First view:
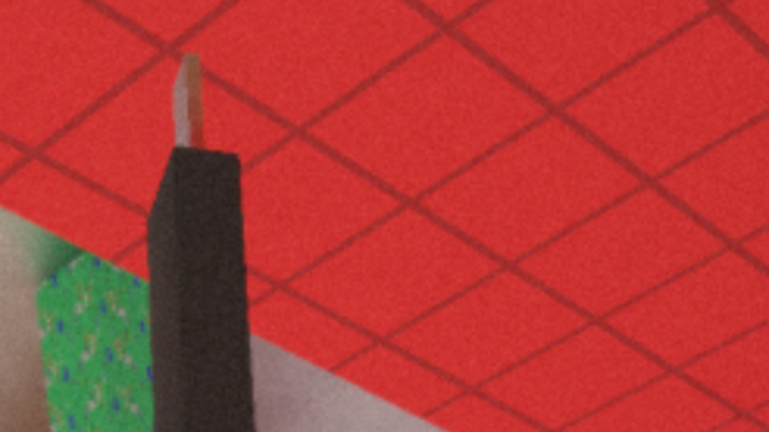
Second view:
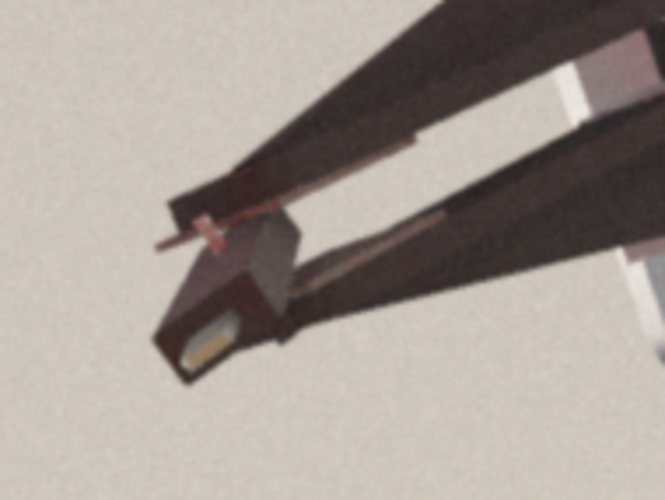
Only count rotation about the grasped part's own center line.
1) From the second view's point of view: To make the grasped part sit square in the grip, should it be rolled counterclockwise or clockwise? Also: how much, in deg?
clockwise, 14 deg
